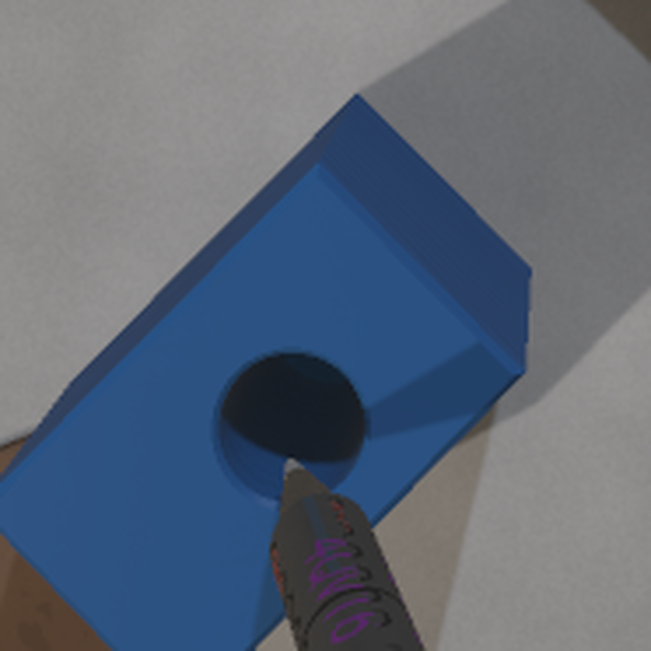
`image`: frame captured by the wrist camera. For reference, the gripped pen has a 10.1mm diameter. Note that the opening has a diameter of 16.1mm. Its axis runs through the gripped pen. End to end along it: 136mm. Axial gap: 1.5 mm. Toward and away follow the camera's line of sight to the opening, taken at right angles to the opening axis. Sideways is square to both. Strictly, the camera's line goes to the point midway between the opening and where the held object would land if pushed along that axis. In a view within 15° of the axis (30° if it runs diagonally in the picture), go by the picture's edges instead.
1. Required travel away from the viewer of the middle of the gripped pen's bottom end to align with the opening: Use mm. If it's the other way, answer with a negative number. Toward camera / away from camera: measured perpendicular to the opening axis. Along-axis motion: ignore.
-3
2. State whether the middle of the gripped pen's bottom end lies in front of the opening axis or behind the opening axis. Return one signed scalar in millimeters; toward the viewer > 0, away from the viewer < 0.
-3
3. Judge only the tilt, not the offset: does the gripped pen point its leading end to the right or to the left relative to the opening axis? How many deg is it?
15 degrees left
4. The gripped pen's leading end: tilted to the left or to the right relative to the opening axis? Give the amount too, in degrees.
15 degrees left
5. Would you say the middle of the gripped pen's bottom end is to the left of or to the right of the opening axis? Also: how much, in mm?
1 mm right
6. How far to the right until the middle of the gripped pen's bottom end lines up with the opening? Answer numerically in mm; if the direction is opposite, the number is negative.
-1
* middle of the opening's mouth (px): (291, 429)
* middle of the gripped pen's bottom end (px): (290, 463)
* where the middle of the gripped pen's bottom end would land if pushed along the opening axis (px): (292, 458)
